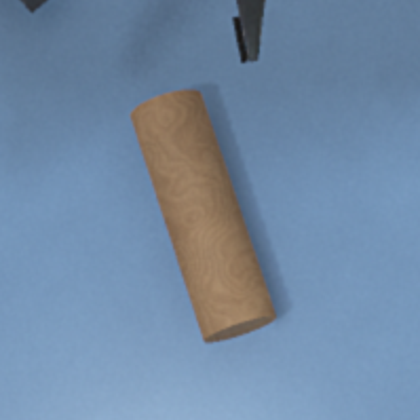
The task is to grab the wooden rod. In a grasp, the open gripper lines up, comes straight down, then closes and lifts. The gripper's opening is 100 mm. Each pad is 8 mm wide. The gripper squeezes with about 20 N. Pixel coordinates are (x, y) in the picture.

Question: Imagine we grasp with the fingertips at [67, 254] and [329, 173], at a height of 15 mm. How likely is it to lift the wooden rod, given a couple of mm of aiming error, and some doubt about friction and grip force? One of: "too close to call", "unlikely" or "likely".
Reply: likely
